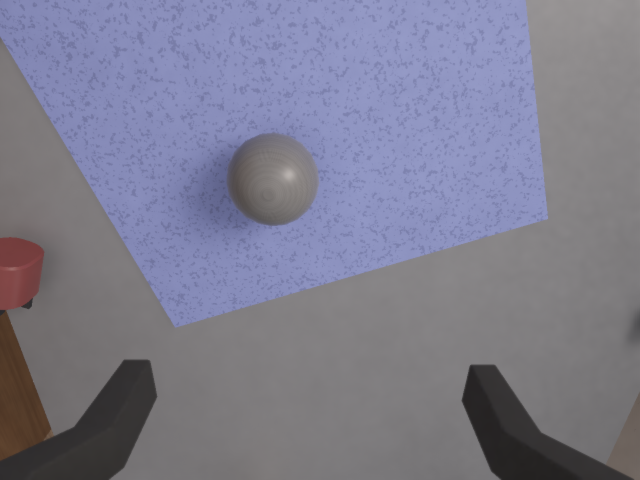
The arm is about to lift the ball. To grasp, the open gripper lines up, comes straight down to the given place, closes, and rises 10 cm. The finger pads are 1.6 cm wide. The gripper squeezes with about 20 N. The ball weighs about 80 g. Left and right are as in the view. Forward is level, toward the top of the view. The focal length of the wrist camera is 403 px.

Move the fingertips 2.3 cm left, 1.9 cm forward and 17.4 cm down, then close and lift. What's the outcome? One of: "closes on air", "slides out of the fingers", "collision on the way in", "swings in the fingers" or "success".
success

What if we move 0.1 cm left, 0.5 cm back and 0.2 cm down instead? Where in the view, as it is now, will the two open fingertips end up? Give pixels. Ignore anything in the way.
(156, 386) and (458, 390)

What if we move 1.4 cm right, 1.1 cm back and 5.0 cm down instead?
(230, 314) and (454, 318)

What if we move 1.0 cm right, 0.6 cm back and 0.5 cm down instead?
(193, 381) and (488, 385)
